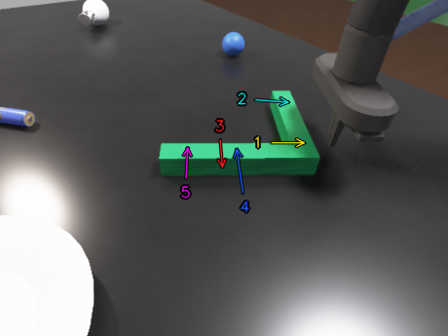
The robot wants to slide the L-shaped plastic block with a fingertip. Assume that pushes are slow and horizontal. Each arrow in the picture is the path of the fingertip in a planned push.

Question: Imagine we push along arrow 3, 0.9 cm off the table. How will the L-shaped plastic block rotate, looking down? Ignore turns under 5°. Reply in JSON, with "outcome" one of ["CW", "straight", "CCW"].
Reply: {"outcome": "CCW"}
